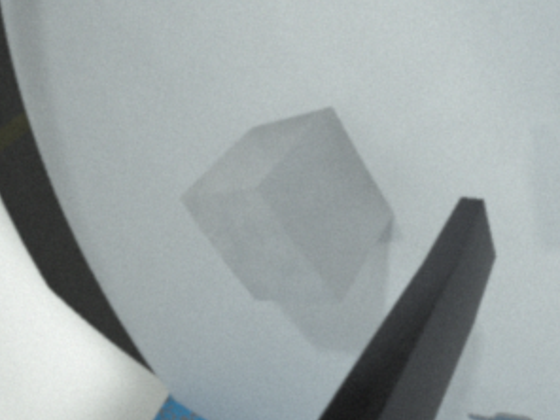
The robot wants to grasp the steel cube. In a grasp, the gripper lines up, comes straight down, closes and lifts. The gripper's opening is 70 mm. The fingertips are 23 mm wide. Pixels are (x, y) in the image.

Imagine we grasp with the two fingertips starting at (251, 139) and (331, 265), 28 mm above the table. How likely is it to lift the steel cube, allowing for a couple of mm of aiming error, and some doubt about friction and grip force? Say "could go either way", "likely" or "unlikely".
likely
